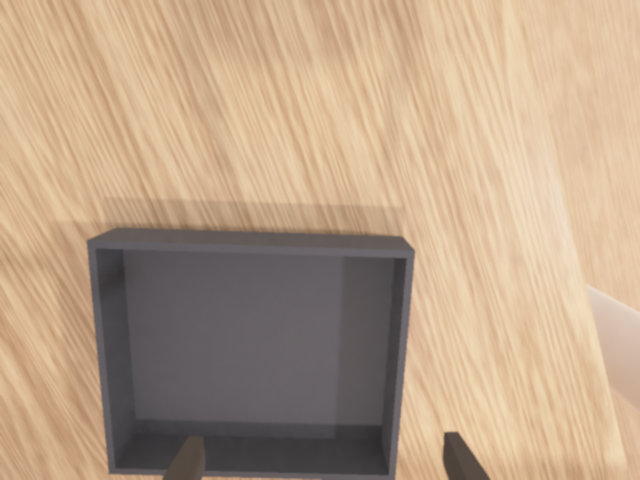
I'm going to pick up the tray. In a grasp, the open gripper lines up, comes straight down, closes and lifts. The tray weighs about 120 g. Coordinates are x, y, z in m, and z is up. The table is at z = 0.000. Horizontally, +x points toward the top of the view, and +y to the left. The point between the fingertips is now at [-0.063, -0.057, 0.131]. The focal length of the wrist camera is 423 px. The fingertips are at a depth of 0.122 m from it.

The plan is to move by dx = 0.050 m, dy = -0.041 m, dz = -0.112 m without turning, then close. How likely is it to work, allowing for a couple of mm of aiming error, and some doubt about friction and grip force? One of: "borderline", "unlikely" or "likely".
unlikely

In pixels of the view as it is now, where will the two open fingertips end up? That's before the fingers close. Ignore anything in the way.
[333, 214] and [466, 212]
